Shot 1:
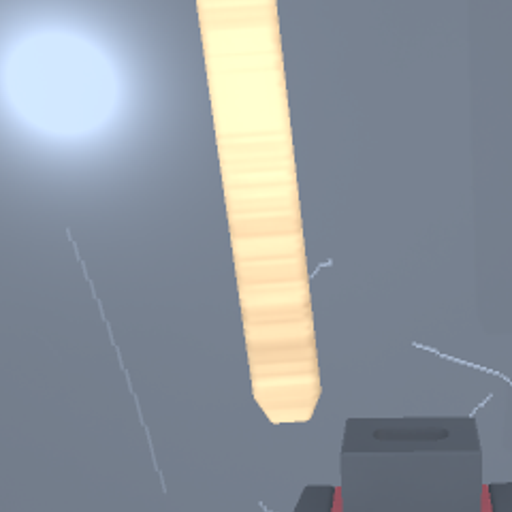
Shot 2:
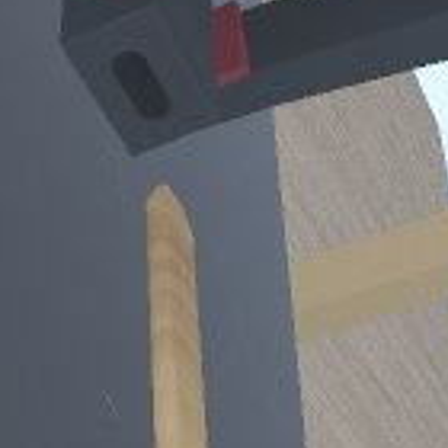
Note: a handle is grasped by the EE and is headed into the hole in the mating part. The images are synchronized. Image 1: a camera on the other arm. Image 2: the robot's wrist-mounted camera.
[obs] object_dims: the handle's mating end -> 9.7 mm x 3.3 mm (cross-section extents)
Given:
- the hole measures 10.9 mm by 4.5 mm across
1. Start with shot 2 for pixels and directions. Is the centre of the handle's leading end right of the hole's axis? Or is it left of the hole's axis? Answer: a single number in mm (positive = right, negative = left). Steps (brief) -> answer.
Leading end at (168, 199), hole at (141, 86)
Gap along the axis ≈ 0.3 mm
Pushed straight in, it lands at (168, 197)
Its miss has a component of 25.5 px right
Scale that way ≈ 7.68 px/mm
Offset = 25.5 / 7.68 = 3.3 mm
So: 3.3
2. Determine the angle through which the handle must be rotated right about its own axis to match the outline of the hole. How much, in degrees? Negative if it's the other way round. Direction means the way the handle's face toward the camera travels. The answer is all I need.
1
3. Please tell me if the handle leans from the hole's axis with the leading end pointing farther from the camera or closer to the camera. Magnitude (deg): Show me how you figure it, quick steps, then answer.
Leading end at (168, 199)
30 mm back along its center line: (177, 369)
If it were straight, that would be at (171, 361)
The difference has a component of 9.2 px farther from the camera
At about 5.64 px/mm, that's 9.2 / 5.64 = 1.6 mm
Its rear end leans asin(1.6 / 30) = 3° that way, so its leading end points closer to the camera
So: 3° closer
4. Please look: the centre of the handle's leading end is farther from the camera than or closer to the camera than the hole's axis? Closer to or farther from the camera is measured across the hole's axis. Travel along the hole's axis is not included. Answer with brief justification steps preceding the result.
Shot 2: leading end at (168, 199), hole at (141, 86)
Shot 1: leading end at (290, 419), hole at (411, 433)
Let g be the gap along the axis, d the offset away from shot 2's camera, and s the offset to the right in shot 2
s ≈ 3.3 mm
In shot 2 it looks 14.7 mm out along the axis: 0.57 g + 0.82 d - 0.01 s = 14.7
In shot 1 it looks 2.3 mm out along the axis: 0.91 g + 0.18 d - 0.36 s = 2.3
Solving: g = 0.3 mm, d = 17.7 mm
So: Farther
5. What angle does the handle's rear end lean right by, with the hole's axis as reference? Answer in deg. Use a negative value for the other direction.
1
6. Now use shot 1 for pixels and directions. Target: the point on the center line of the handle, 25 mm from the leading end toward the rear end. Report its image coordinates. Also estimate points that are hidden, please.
(268, 249)
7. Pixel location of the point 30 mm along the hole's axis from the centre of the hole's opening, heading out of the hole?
(408, 219)
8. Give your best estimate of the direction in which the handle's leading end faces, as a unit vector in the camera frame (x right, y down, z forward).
[0.06, 0.94, 0.35]
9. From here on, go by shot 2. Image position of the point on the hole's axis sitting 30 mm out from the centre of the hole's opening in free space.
(141, 248)
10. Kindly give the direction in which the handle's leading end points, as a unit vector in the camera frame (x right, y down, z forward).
[-0.06, -0.79, 0.61]
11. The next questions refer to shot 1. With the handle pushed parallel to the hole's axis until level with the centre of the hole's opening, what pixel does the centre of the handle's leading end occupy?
(290, 421)
